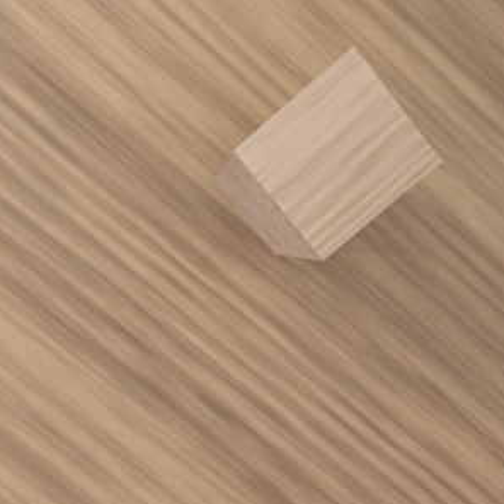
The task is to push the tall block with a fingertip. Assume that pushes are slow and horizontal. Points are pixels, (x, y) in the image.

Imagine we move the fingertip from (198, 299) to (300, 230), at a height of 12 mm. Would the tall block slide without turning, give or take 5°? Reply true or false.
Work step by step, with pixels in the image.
In the image, it goes mostly right.
The center of mass is at (306, 172). Projected to the push's height, it's at (290, 180).
The push's line passes below the center of mass.
Pushing right, below the center of mass, turns it counterclockwise.
Answer: false
